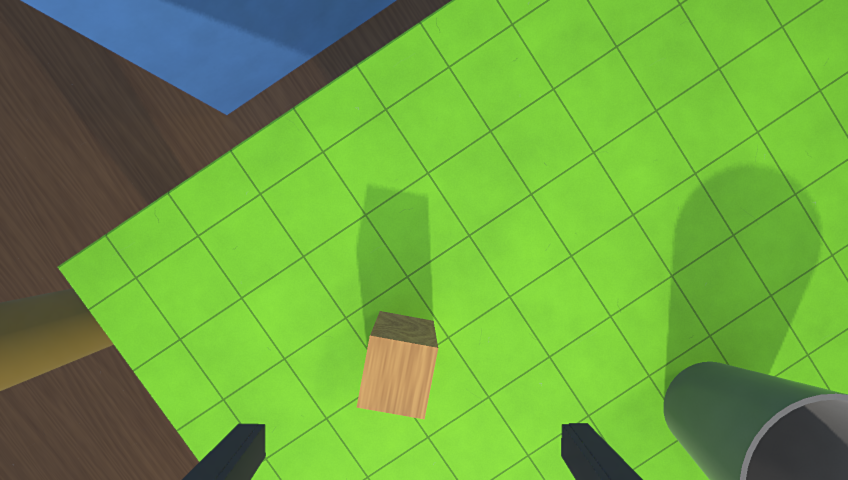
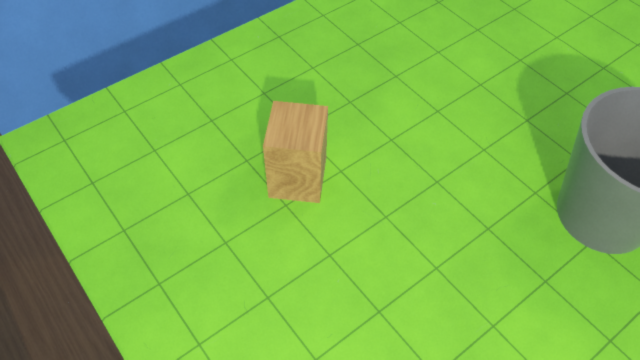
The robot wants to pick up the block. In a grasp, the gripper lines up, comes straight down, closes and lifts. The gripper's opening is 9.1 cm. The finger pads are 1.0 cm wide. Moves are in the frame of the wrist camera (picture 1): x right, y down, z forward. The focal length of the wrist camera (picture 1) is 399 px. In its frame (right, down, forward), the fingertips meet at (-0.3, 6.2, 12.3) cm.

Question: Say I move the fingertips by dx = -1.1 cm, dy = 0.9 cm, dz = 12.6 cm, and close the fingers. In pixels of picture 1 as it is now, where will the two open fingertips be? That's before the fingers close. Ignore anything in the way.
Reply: (328, 352) and (474, 353)

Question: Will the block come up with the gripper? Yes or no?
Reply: Yes
